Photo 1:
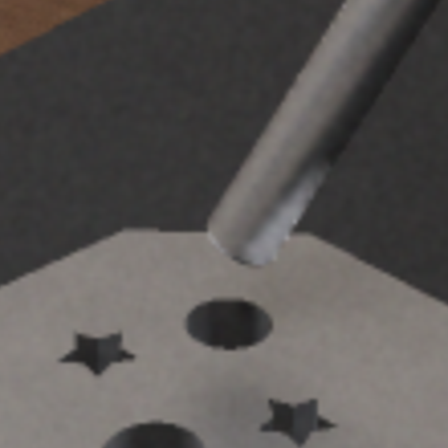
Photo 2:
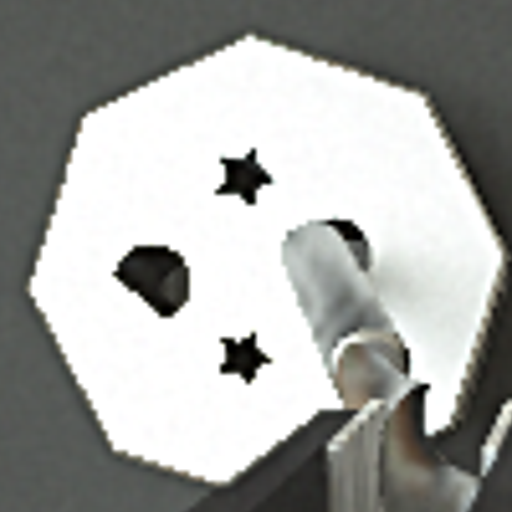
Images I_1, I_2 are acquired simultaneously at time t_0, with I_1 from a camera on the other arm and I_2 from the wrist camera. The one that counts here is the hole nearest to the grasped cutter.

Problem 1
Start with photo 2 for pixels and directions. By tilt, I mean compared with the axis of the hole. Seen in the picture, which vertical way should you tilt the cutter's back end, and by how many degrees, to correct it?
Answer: Up, 23.2°

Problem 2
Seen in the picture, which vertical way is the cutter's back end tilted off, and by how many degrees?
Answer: Down, 23.2°

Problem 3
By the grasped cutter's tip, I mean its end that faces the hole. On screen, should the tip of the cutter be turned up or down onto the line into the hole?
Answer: down

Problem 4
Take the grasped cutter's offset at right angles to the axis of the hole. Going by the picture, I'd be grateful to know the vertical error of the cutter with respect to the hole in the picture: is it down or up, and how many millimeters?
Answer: Down, 1.5 mm

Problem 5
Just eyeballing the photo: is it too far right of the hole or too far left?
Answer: It's too far left.

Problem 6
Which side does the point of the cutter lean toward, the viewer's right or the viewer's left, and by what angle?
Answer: The viewer's left, 15.9°

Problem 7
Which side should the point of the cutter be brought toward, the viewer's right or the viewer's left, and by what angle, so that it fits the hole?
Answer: The viewer's right, 15.9°

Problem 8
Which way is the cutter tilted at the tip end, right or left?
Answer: Left
